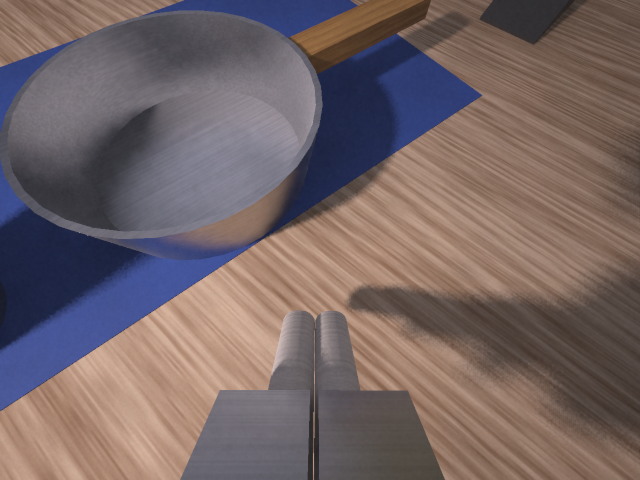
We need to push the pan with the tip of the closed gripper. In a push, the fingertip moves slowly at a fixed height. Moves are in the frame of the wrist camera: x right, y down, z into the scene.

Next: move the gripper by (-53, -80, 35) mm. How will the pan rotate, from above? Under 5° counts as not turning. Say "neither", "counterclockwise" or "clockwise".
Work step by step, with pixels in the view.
The push goes from (315, 320) to (221, 161).
In the view, it goes mostly up.
The center of mass is at (204, 139). Projected to the push's height, it's at (197, 125).
The push's line passes through the center of mass.
Pushing up, through the center of mass, slides it with almost no turn.
Answer: neither

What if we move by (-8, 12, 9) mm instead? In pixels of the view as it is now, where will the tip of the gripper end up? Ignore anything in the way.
(297, 340)

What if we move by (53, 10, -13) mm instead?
(448, 356)

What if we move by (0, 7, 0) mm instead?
(315, 336)

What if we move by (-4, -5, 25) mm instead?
(308, 298)

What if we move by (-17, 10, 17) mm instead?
(281, 330)

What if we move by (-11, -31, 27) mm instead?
(295, 247)

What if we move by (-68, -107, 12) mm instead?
(174, 90)
